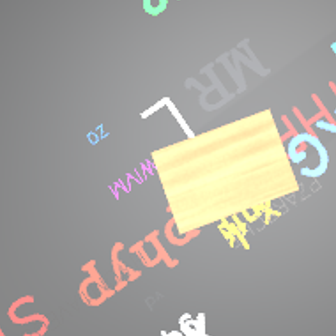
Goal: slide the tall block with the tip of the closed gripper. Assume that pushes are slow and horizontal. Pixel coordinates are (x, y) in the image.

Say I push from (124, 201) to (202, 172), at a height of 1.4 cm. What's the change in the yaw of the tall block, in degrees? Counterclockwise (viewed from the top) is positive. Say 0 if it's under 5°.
0
